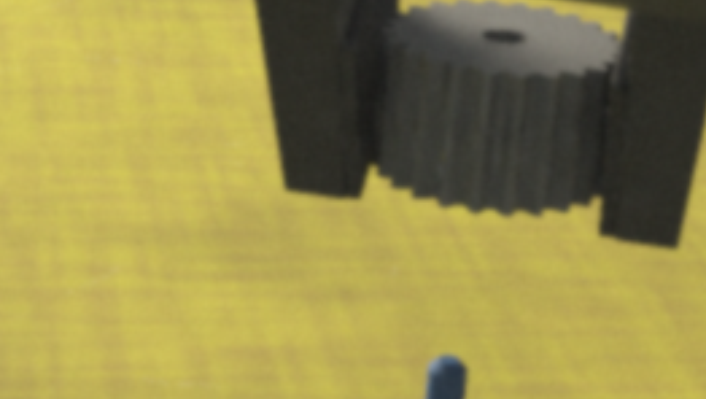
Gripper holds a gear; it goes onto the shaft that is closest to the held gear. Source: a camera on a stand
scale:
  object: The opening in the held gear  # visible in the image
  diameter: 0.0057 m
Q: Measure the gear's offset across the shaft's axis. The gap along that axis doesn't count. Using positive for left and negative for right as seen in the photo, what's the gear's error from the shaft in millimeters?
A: -2.9 mm

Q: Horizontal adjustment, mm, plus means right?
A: -2.9 mm

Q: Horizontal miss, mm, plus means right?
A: 2.9 mm
